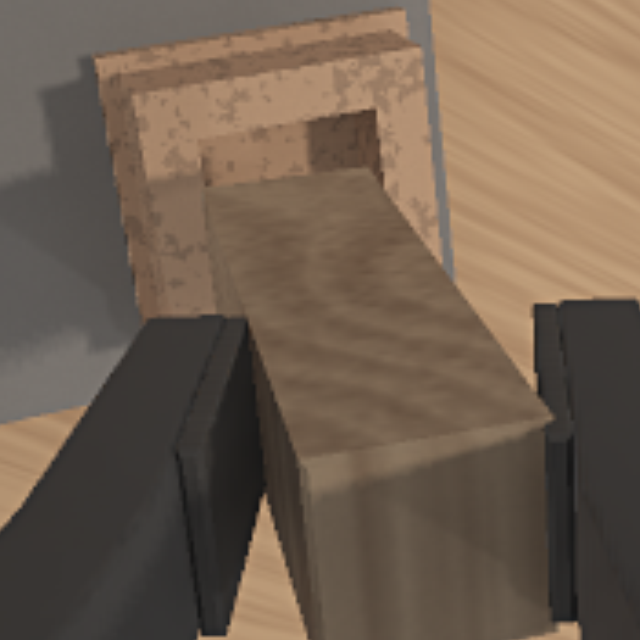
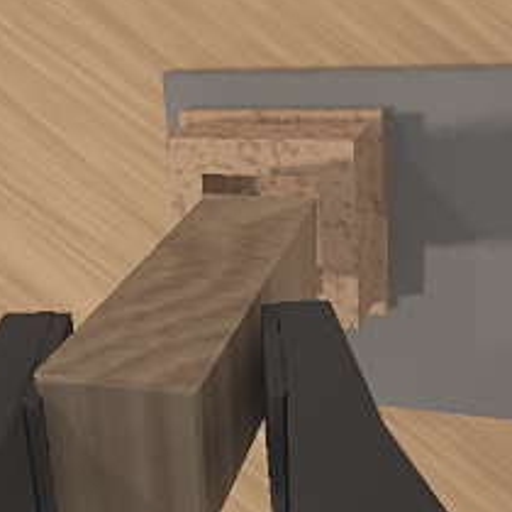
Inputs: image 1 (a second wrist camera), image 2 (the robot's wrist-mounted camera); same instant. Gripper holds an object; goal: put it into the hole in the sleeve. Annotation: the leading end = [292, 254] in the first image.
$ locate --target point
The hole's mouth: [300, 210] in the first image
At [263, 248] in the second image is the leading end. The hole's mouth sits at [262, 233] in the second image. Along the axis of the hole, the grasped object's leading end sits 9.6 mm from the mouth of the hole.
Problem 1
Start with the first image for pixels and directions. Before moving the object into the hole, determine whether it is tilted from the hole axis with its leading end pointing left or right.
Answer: right
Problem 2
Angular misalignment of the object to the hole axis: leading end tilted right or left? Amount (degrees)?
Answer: 5° right
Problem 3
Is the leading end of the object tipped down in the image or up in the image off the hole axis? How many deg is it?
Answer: 1° up
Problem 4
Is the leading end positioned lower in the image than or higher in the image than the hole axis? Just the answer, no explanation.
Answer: lower
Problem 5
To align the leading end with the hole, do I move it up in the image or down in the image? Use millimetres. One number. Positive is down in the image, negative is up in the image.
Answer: -1.6
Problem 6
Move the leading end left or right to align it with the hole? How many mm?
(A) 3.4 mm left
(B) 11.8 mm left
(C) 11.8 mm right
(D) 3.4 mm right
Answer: D
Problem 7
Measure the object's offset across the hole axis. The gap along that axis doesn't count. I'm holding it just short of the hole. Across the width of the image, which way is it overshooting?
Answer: To the left.
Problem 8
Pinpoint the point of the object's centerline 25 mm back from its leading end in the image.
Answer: [337, 347]
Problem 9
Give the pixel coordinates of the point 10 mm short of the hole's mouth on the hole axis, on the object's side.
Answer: [324, 237]
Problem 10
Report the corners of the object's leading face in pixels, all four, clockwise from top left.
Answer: [205, 190], [362, 170], [373, 314], [223, 336]
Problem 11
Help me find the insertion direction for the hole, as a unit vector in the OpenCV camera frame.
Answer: [-0.36, -0.33, 0.87]
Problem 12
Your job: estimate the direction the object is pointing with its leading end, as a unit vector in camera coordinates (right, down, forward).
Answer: [-0.27, -0.35, 0.90]
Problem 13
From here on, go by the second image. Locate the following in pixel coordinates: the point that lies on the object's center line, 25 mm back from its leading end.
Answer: [218, 314]
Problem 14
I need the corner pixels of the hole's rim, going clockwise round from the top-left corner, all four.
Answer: [201, 173], [317, 176], [323, 293], [211, 285]
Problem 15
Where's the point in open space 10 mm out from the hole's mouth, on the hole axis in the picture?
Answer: [241, 255]
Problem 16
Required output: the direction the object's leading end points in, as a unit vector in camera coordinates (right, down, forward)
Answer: [0.27, -0.38, 0.88]
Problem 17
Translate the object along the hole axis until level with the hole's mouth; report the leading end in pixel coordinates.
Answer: [282, 227]
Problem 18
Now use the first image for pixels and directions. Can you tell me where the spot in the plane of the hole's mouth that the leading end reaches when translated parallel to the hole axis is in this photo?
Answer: [270, 227]
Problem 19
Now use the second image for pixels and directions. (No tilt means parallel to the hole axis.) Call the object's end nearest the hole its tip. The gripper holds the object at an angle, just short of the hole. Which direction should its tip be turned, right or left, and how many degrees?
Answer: Right, 5 degrees
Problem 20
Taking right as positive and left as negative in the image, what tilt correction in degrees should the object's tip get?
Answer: 5°
